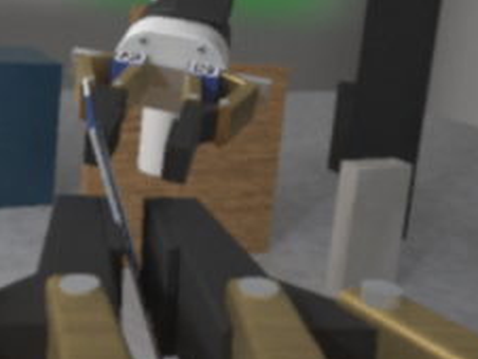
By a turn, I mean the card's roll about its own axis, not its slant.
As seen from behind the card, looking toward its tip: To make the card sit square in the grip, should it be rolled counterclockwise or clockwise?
Clockwise
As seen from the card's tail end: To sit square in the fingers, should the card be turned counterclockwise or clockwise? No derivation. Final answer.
Clockwise
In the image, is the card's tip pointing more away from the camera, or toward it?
Away
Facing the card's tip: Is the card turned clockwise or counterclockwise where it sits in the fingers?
Clockwise
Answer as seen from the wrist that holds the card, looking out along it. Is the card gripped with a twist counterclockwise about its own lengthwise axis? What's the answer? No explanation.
Yes
